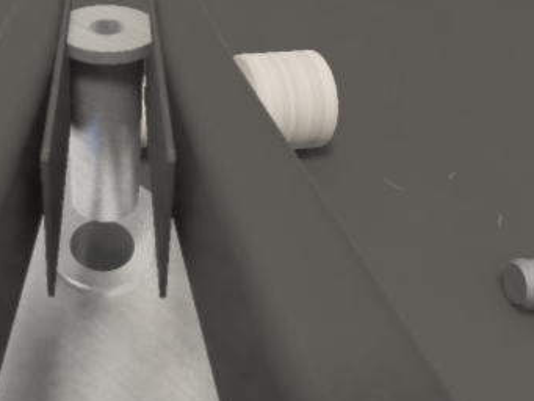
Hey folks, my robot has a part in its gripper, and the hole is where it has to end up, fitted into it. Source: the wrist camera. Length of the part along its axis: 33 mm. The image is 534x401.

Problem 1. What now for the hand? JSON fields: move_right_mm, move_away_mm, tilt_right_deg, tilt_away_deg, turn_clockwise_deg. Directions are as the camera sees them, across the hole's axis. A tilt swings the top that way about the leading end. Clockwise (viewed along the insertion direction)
{"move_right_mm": 0.0, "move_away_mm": 0.0, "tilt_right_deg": 2, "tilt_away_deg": -4, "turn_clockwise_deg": 0}
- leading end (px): (105, 198)
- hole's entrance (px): (102, 244)
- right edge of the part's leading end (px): (138, 199)
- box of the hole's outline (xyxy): [69, 219, 134, 271]
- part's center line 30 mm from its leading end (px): (107, 44)
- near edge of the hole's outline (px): (100, 271)
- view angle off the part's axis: 49°
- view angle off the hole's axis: 41°
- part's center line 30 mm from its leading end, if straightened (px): (114, 52)
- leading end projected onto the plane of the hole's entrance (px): (102, 244)
